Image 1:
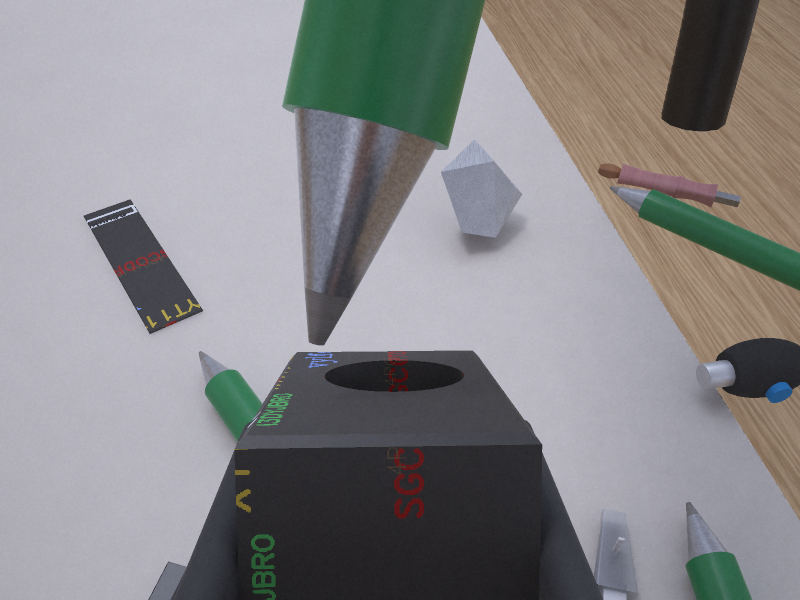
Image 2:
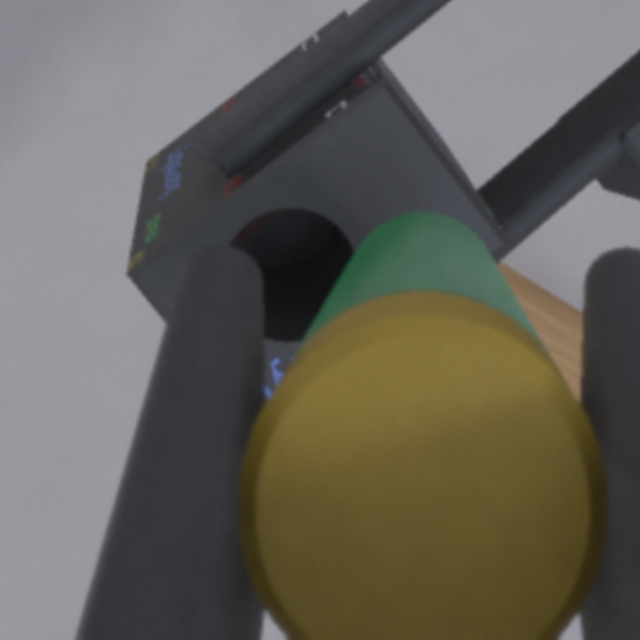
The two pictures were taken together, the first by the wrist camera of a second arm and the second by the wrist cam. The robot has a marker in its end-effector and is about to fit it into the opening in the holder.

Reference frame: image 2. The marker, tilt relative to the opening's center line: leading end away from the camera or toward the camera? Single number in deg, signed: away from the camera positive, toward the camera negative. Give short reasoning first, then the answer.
If it were straight, the marker would be seen about 18° from end-on
It's seen about 4° from end-on
Its tail end leans 18 - 4 = 14° toward the camera, so its leading end points away from the camera
=> 14
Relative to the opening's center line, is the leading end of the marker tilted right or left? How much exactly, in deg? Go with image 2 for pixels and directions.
right, 3°
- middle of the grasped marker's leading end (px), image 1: (316, 343)
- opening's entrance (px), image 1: (394, 374)
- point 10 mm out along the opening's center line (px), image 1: (393, 298)
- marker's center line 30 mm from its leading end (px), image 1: (380, 65)
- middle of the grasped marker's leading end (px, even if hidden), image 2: (422, 273)
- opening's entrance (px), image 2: (289, 275)
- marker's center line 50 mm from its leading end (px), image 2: (422, 312)
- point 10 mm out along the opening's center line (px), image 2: (293, 298)
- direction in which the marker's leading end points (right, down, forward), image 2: [0.00, 0.13, 0.99]
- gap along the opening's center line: 6.9 mm
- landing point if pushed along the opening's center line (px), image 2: (415, 258)
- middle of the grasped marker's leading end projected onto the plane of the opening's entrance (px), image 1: (317, 405)
